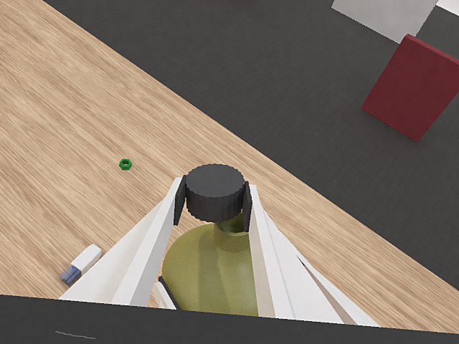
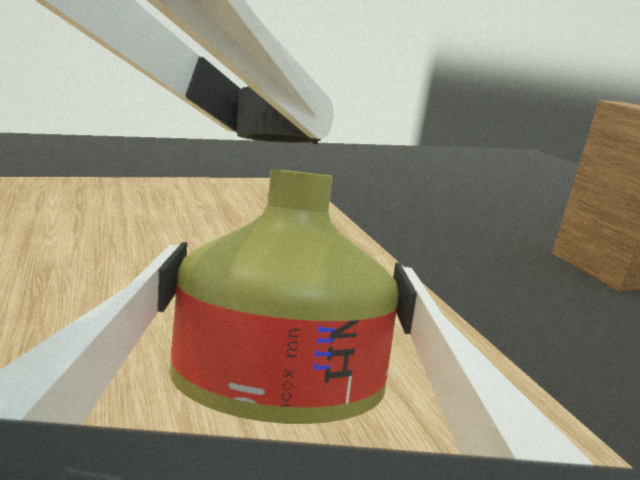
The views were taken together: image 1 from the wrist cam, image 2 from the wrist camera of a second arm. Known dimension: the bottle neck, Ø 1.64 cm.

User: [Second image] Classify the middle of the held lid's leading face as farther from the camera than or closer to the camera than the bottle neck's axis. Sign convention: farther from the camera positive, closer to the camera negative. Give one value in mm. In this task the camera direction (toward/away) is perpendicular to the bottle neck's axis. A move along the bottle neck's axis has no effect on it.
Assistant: 5
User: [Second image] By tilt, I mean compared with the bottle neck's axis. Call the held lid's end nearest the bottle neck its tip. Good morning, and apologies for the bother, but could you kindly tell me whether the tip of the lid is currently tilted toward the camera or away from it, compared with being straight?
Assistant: Toward
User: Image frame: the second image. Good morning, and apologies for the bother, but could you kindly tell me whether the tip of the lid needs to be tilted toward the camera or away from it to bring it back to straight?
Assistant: Away
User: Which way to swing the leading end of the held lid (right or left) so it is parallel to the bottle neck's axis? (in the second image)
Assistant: Left
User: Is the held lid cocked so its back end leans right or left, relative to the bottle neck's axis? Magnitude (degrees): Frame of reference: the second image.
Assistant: Left, 4°
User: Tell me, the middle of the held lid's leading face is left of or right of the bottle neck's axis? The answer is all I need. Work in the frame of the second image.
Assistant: Left
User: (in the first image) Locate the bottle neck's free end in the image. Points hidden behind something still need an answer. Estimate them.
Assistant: (234, 221)
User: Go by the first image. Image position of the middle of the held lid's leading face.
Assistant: (214, 203)
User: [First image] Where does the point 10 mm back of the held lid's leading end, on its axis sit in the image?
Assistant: (214, 183)
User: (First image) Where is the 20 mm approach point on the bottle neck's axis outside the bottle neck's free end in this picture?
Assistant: (239, 182)
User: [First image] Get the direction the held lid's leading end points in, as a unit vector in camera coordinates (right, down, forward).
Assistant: [-0.02, 0.83, 0.55]
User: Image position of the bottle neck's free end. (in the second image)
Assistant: (301, 172)
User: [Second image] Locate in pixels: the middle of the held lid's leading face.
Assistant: (279, 138)
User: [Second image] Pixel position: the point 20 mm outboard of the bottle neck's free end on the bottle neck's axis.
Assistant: (310, 94)
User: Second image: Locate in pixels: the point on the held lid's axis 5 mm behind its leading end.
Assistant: (279, 119)
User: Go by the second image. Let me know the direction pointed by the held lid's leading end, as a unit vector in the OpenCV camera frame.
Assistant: [-0.05, 1.00, 0.08]
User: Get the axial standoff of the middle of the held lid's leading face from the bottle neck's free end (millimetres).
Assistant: 8 mm
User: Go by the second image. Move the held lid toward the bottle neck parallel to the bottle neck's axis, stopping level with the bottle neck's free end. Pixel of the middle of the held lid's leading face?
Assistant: (275, 168)
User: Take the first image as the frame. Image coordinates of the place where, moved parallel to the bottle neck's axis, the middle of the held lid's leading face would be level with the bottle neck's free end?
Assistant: (213, 219)
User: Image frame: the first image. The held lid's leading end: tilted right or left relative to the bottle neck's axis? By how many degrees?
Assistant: Right, 5°
